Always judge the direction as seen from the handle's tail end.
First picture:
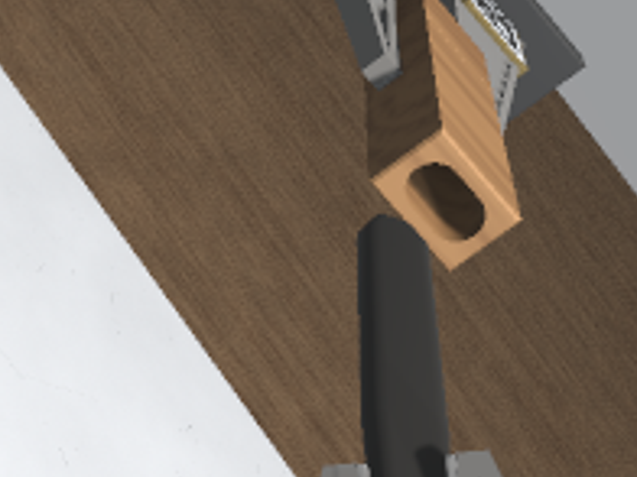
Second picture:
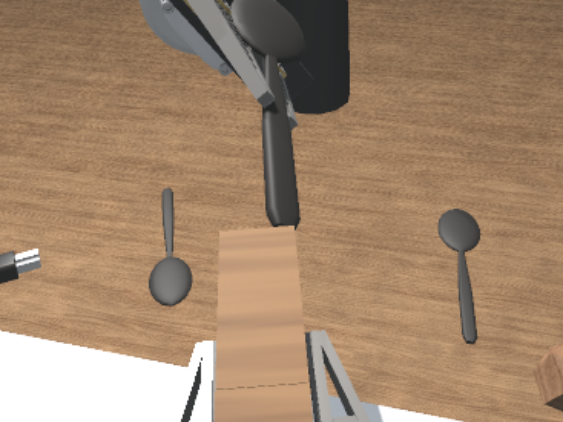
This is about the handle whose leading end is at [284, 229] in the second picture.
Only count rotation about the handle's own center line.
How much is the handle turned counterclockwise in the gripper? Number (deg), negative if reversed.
-26
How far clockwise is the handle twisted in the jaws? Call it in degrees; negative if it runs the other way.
+26
